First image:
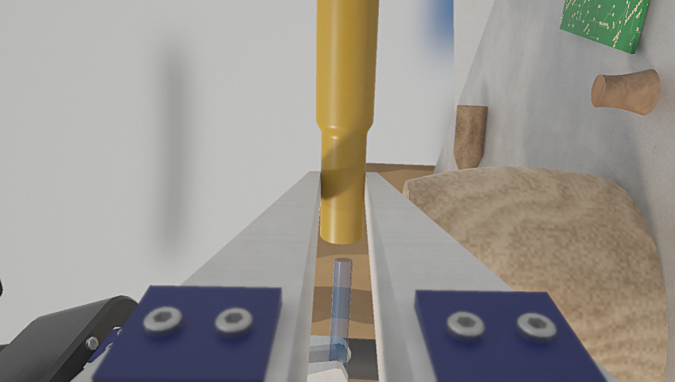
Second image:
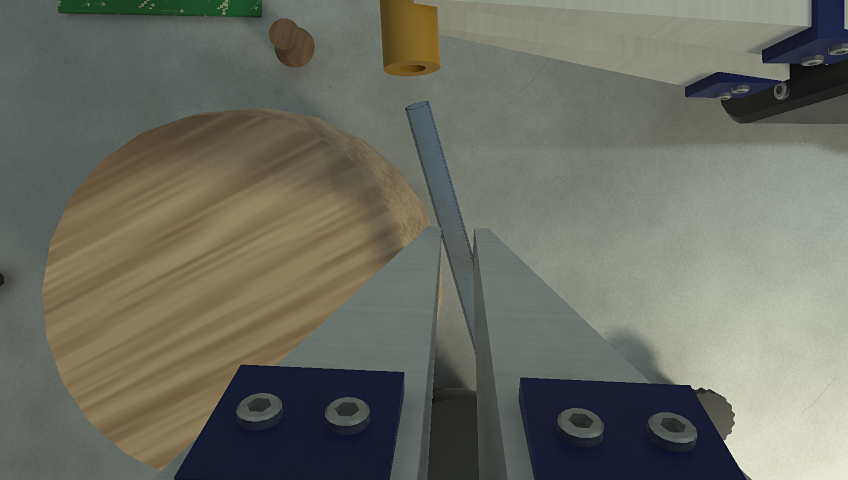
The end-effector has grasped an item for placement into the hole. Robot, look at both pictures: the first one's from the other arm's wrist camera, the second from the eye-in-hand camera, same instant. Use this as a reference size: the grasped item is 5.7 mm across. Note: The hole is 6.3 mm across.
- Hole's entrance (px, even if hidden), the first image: (341, 234)
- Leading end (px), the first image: (343, 259)
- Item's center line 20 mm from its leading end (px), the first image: (340, 322)
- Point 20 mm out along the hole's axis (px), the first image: (339, 292)
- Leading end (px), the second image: (417, 105)
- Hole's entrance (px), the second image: (412, 68)
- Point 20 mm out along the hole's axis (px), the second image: (416, 157)
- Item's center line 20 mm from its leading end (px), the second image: (441, 190)
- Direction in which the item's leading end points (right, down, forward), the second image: [-0.27, -0.96, 0.00]
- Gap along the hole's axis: 8.1 mm
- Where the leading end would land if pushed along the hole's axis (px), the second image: (415, 69)
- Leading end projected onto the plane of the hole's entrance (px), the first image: (344, 235)
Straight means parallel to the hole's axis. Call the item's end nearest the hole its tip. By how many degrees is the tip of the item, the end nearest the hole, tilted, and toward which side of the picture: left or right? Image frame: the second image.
13° to the left
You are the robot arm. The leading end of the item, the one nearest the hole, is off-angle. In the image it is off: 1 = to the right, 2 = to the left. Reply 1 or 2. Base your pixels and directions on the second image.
2
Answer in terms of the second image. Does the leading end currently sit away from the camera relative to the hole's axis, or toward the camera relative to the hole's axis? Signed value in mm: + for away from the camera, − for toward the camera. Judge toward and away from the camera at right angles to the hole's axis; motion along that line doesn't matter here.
0.9
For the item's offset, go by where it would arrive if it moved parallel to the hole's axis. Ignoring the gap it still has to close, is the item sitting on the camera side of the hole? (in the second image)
No
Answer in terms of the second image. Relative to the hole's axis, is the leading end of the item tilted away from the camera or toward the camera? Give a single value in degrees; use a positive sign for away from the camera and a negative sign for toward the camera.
1
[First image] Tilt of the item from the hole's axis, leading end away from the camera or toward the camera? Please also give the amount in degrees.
13° away
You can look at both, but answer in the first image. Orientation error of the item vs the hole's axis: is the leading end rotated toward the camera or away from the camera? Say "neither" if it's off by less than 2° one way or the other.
Away
